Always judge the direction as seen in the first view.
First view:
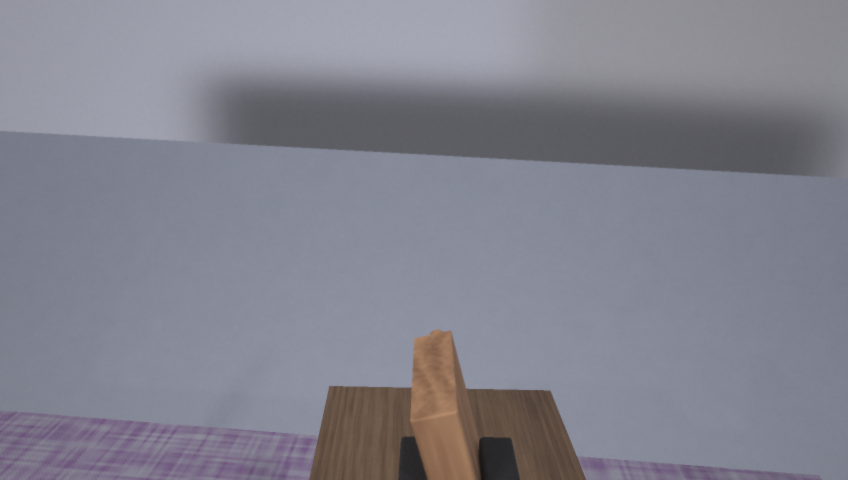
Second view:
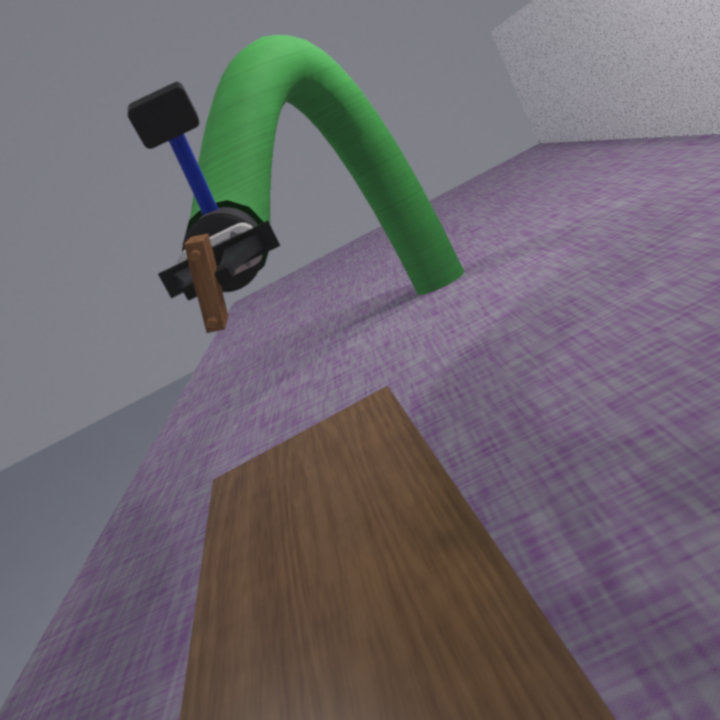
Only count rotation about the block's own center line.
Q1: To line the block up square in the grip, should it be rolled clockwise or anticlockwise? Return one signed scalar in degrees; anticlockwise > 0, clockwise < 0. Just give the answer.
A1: -14
